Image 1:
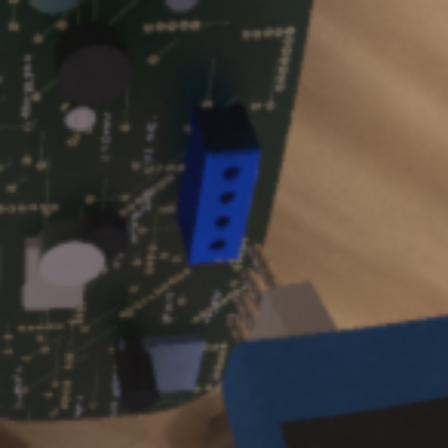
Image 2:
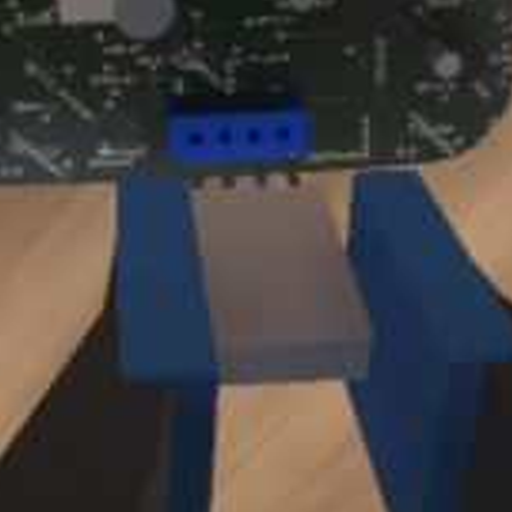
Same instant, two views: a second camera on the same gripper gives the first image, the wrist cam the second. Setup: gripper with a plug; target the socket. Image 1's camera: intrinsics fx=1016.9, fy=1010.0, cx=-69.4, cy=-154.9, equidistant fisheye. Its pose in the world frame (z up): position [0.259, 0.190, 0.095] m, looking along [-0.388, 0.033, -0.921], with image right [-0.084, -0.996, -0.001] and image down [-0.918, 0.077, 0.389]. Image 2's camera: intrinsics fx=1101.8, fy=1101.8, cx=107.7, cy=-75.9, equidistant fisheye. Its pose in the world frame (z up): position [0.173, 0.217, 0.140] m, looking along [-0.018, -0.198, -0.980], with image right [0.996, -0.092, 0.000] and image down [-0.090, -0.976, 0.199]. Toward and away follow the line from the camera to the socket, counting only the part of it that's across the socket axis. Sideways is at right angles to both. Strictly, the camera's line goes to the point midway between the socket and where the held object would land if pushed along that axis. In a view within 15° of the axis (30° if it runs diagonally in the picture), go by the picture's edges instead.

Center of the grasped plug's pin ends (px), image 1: (243, 285)
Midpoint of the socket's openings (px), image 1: (225, 211)
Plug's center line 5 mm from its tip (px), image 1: (261, 321)
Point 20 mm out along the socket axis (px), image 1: (272, 357)
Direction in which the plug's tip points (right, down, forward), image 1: [-0.12, -0.38, 0.92]
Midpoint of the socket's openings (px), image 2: (240, 137)
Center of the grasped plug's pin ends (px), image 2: (242, 170)
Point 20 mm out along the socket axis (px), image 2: (262, 212)
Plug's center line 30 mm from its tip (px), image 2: (282, 348)
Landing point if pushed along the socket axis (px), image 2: (232, 135)
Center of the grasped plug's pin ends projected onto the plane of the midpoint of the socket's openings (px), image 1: (221, 217)
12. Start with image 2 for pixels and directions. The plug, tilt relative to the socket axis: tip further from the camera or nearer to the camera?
Nearer
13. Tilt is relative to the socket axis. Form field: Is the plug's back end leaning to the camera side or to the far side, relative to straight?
The back end leans 7° to the far side.
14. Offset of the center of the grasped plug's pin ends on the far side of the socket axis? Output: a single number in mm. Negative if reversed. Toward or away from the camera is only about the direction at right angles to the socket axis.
-0.5
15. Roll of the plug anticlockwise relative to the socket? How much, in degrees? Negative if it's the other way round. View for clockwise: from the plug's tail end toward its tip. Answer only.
-2
